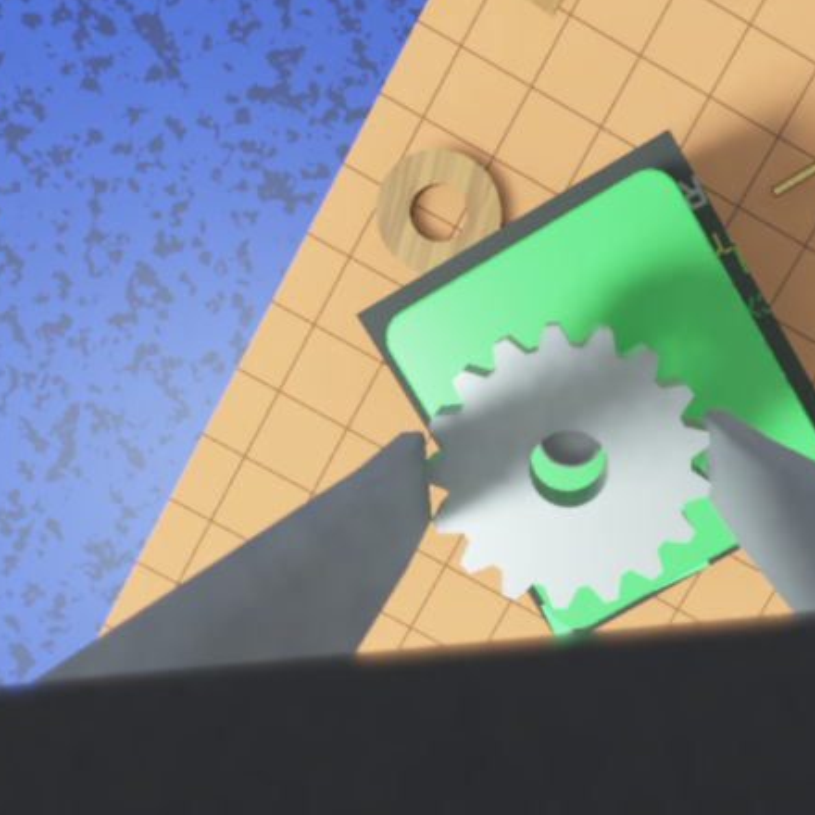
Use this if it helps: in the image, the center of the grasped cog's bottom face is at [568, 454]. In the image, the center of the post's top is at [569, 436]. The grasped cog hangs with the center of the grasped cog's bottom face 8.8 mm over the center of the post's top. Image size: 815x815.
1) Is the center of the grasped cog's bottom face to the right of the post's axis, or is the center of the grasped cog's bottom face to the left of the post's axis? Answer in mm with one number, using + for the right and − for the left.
0.3
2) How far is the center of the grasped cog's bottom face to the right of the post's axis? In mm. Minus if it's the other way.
0.3
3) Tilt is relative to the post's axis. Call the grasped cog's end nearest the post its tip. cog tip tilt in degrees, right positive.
-5
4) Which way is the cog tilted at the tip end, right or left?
Left
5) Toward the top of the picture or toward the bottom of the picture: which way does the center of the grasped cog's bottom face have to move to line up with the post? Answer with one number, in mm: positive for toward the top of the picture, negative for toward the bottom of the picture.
1.5
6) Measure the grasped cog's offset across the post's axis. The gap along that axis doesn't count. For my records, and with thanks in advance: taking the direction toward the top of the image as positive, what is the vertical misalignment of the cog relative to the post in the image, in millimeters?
-1.5 mm
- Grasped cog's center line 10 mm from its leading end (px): [569, 467]
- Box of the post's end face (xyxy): [540, 407, 599, 465]
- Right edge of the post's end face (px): [599, 436]
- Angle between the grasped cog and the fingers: 0°
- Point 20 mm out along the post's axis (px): [561, 461]
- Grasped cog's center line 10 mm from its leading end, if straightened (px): [564, 467]
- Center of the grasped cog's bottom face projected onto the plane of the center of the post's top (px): [571, 443]
